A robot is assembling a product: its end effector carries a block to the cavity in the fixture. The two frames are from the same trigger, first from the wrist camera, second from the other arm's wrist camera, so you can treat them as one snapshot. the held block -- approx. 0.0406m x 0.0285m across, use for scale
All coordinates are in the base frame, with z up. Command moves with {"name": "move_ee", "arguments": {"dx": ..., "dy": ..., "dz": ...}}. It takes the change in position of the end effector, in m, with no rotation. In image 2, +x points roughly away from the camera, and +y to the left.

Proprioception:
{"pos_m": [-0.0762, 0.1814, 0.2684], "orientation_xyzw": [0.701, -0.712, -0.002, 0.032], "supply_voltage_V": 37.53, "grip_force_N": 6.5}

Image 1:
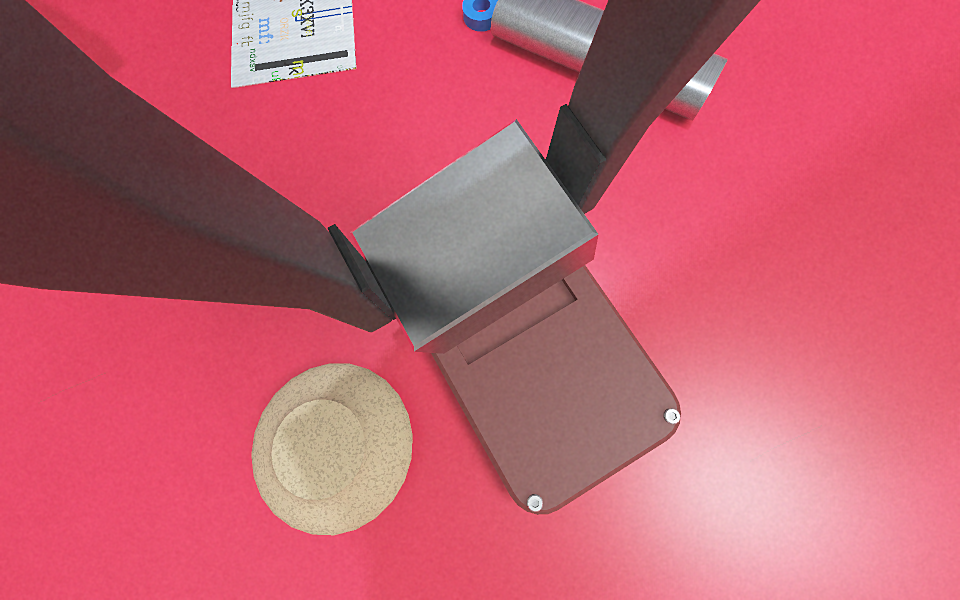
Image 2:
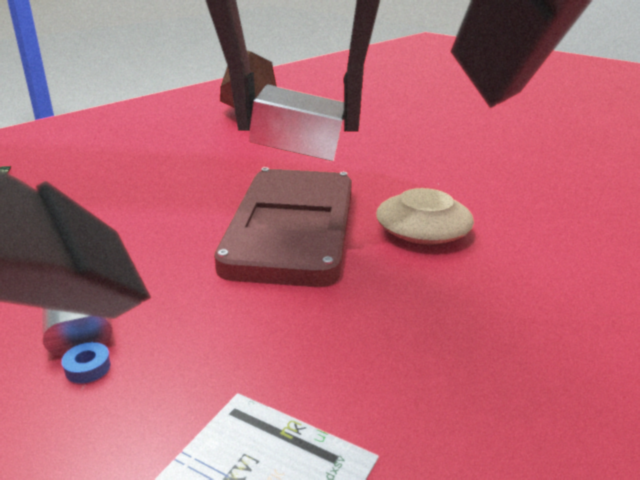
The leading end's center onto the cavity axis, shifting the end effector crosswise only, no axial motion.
{"name": "move_ee", "arguments": {"dx": -0.0001, "dy": 0.0031, "dz": 0.0000}}
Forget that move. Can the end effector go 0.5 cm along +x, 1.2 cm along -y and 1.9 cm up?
{"name": "move_ee", "arguments": {"dx": 0.0050, "dy": -0.0120, "dz": 0.0190}}
